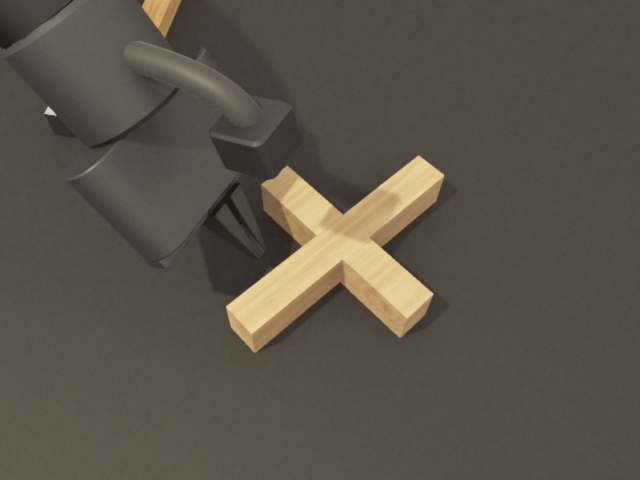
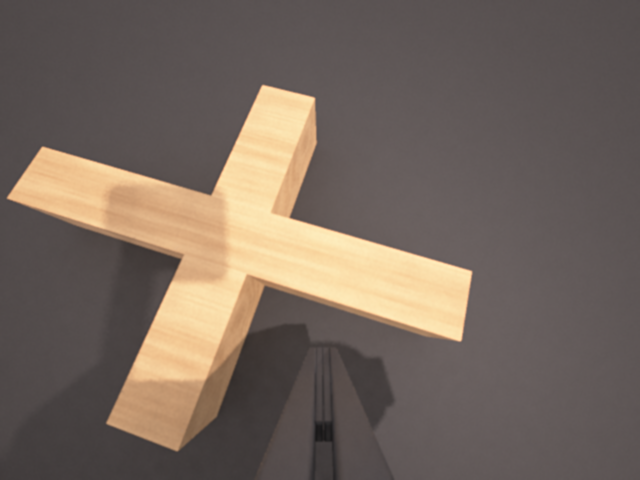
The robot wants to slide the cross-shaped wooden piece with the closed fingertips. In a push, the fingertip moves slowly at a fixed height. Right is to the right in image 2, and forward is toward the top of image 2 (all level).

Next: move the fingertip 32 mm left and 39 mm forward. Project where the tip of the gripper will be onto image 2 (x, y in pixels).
[235, 241]

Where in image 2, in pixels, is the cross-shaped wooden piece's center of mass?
[240, 244]

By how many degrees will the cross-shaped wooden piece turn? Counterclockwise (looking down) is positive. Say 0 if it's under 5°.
0

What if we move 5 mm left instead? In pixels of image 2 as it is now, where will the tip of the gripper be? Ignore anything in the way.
[308, 354]

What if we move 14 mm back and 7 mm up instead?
[323, 409]

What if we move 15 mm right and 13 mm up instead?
[376, 360]

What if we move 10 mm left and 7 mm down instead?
[294, 352]

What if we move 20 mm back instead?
[323, 425]
